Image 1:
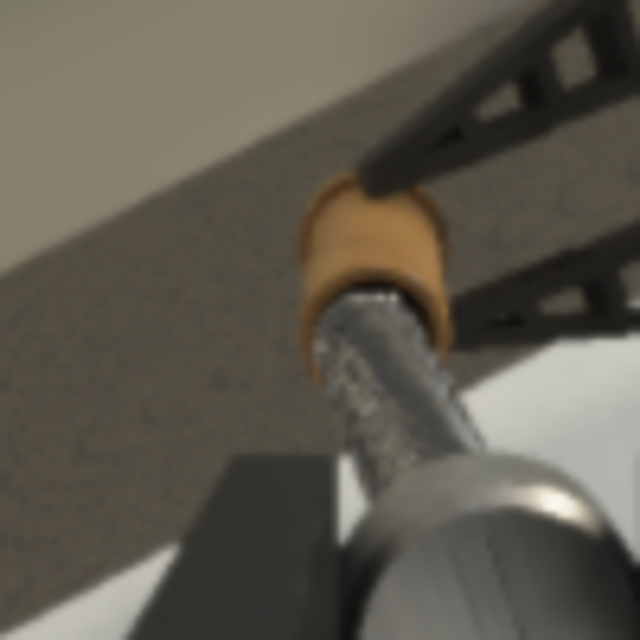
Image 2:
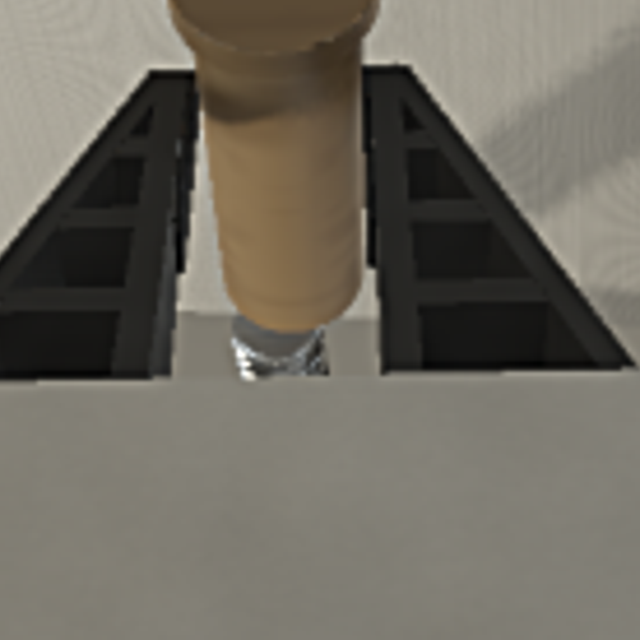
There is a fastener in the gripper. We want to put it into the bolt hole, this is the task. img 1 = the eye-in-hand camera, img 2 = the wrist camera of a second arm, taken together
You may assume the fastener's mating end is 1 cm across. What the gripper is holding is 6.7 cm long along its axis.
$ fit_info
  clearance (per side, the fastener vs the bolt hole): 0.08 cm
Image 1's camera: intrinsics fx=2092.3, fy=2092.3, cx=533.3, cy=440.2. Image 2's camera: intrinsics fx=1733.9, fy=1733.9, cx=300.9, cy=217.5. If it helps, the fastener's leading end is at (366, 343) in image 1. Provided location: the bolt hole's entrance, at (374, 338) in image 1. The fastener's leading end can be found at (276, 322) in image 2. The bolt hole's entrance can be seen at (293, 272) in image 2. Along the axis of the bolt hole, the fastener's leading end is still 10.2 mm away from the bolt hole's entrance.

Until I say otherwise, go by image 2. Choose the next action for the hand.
Swing the fastener's tail end 3° to the left and 6° further from the camera, pivoting on its tip. Move the fastener 2.2 mm to the right. Then slide it straight in.
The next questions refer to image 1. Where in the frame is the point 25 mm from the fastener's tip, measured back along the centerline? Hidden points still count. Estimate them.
(405, 427)
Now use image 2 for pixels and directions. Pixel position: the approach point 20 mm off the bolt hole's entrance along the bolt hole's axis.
(299, 366)
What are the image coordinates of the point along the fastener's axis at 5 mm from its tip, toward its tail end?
(281, 349)
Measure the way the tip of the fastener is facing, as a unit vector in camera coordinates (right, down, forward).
[-0.09, -0.64, -0.77]
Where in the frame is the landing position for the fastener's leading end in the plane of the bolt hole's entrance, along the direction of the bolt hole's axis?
(272, 272)
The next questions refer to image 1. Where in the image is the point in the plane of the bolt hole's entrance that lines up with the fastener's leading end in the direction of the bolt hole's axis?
(366, 317)
